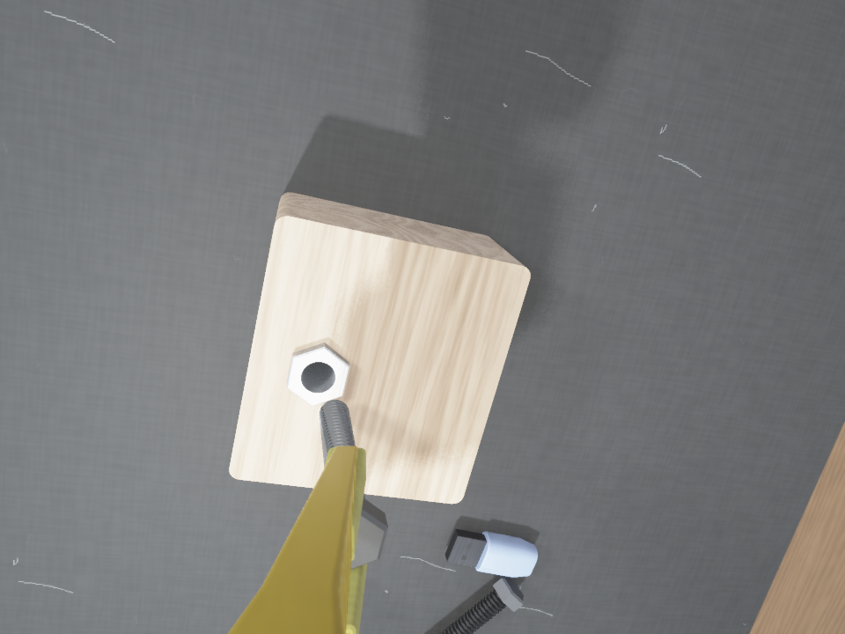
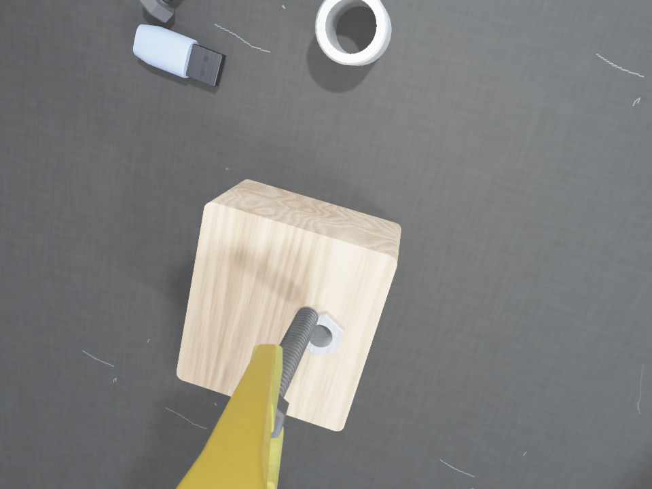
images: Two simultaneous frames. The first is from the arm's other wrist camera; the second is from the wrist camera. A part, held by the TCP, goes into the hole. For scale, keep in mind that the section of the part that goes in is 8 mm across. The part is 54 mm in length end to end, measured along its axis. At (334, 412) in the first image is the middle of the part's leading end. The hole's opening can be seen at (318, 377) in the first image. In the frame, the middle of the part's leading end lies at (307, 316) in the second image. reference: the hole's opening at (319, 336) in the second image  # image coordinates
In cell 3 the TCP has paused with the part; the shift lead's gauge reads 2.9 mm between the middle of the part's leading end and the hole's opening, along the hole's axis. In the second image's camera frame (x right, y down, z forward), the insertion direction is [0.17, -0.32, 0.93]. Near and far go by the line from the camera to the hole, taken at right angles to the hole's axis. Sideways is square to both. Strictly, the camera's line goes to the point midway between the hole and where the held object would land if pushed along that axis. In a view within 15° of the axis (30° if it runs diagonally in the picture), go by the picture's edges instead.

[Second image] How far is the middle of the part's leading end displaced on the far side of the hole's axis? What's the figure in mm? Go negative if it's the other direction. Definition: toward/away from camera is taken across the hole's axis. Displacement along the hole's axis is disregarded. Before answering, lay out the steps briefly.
The second image: tip at (307, 316), hole at (319, 336)
The first image: tip at (334, 412), hole at (318, 377)
Let g be the gap along the axis, d the offset away from the second image's camera, and s the offset to the right in the second image
s ≈ -6.5 mm
In the second image it looks -4.9 mm out along the axis: 0.52 g + 0.85 d + 0.03 s = -4.9
In the first image it looks 9.4 mm out along the axis: 0.42 g - 0.86 d - 0.31 s = 9.4
Solving: g = 2.8 mm, d = -7.2 mm
Answer: -7.2
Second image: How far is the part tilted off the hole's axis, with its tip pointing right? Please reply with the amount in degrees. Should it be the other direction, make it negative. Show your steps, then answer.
Tip at (307, 316)
20 mm back along its center line: (292, 346)
If it were straight, that would be at (294, 346)
The difference has a component of 1.1 px left
At about 3.26 px/mm, that's 1.1 / 3.26 = 0.3 mm
Its rear end leans asin(0.3 / 20) = 1° that way, so its tip points right
Answer: 1
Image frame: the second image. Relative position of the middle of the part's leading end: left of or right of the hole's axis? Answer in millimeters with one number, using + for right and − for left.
-6.5
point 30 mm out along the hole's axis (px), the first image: (320, 434)
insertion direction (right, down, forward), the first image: [-0.17, -0.32, 0.93]
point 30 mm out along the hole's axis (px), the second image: (301, 386)
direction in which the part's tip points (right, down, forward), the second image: [0.19, -0.33, 0.92]
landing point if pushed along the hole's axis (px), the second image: (309, 312)
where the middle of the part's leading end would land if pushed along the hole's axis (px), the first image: (333, 407)
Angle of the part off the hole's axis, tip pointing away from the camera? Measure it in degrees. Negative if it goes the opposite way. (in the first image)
1
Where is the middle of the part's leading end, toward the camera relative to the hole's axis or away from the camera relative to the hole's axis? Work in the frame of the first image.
away
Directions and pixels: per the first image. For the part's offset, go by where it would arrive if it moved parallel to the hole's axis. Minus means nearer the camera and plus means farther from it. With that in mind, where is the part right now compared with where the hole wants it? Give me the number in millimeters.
+9.1 mm
